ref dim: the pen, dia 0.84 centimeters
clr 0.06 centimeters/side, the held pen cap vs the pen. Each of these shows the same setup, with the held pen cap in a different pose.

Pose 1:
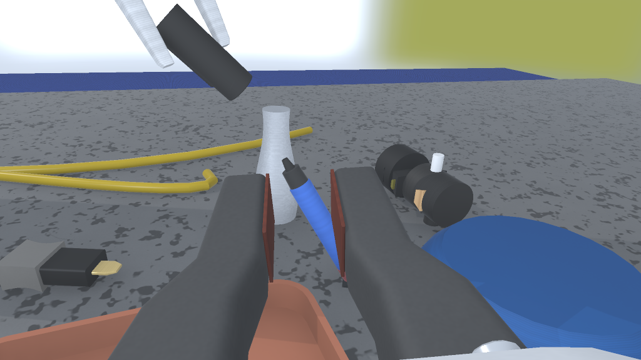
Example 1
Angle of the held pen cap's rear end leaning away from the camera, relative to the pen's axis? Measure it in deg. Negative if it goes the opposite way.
-12

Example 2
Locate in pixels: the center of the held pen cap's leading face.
(240, 88)

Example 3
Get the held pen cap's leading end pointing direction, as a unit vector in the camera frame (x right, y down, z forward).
[0.65, 0.58, 0.49]

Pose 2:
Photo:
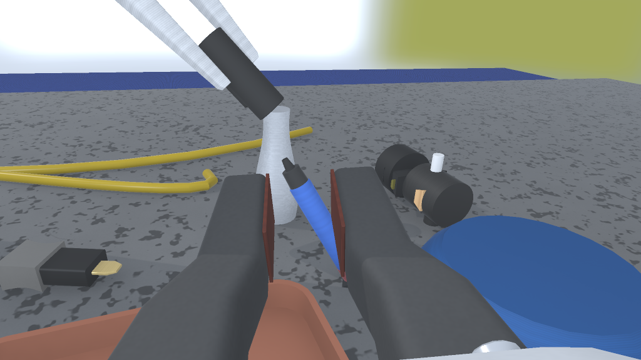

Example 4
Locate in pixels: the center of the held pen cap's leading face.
(272, 109)

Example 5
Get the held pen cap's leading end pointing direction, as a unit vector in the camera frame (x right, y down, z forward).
[0.66, 0.70, 0.28]

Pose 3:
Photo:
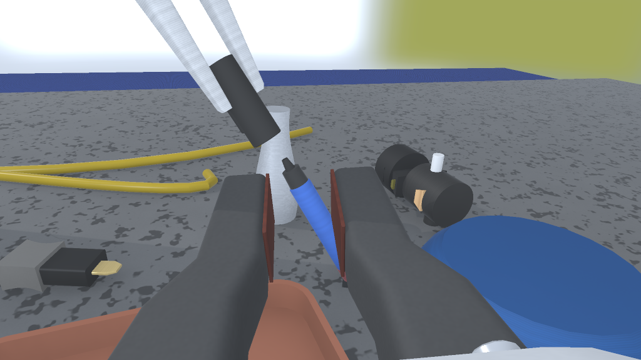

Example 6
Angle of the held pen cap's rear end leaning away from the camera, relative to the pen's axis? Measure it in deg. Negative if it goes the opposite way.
+4

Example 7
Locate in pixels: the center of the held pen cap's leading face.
(267, 139)

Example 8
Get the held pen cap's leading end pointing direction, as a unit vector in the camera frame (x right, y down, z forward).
[0.52, 0.82, 0.24]

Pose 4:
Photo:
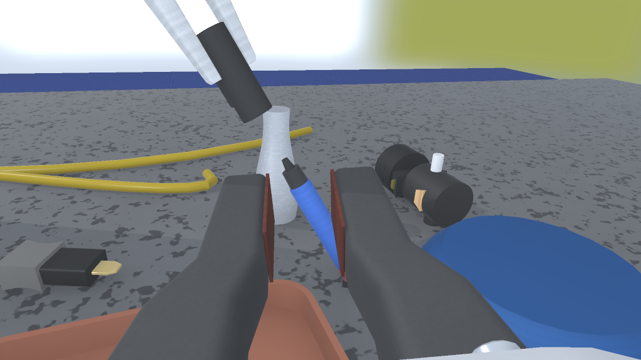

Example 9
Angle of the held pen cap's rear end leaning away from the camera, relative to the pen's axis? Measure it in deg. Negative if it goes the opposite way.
0

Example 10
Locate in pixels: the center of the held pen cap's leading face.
(258, 114)

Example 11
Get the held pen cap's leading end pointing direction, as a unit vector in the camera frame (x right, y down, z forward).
[0.48, 0.83, 0.30]

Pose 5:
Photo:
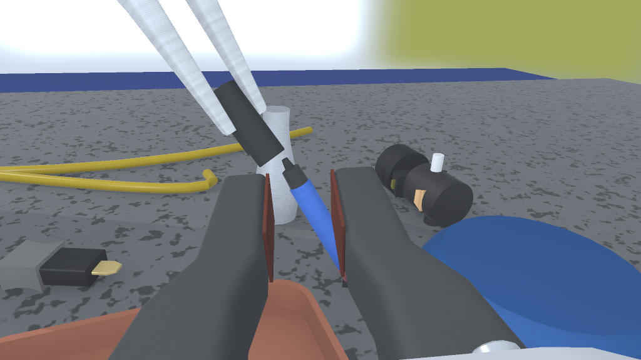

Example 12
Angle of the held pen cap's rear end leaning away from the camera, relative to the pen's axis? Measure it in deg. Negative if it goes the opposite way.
+11

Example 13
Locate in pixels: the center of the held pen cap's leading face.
(272, 158)

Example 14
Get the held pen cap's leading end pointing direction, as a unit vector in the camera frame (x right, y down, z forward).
[0.59, 0.80, 0.12]

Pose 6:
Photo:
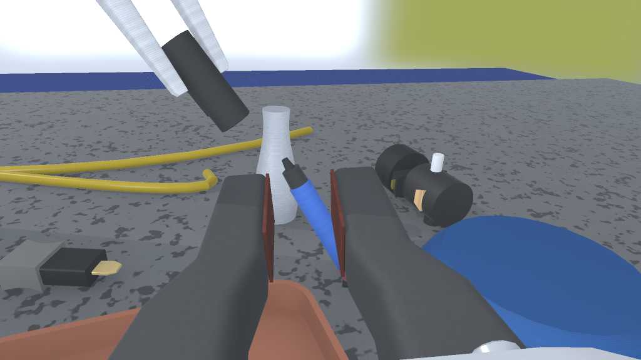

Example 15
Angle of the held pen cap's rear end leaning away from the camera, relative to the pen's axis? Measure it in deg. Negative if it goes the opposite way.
-3

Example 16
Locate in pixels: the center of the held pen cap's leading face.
(236, 122)

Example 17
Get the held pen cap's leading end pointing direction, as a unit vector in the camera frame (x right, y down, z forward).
[0.55, 0.75, 0.35]

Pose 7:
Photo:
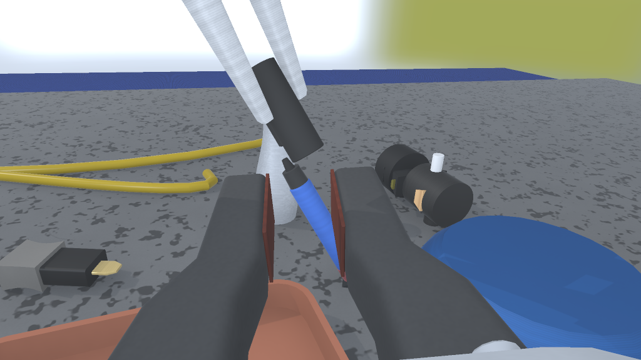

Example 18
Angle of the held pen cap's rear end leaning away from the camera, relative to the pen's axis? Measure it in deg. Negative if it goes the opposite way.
+9

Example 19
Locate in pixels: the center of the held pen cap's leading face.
(308, 153)

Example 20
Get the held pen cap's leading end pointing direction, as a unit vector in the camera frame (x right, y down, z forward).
[0.50, 0.85, 0.14]

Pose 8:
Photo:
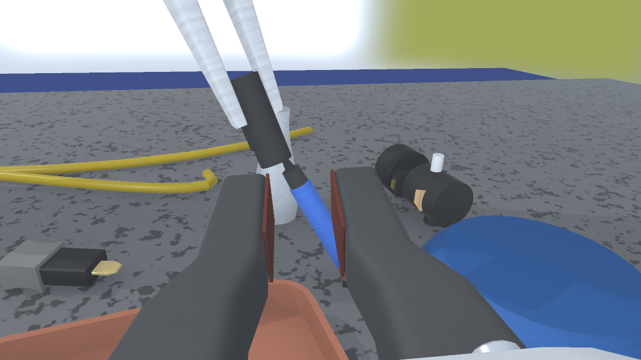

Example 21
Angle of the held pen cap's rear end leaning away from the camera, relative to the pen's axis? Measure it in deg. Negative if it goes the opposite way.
+4

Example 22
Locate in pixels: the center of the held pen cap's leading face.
(276, 162)

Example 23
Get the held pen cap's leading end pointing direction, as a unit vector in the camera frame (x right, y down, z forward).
[0.36, 0.91, 0.22]
